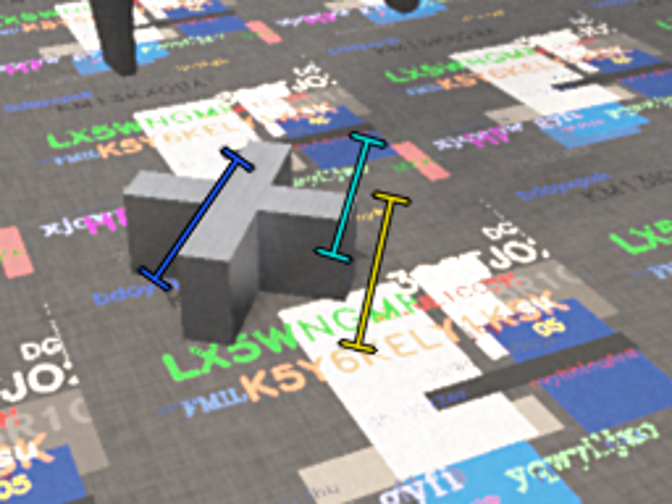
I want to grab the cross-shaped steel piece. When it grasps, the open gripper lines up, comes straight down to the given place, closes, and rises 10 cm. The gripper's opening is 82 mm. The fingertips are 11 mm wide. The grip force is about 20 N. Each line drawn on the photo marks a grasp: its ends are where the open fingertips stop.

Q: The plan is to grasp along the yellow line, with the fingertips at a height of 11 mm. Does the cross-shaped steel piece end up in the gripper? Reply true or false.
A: false
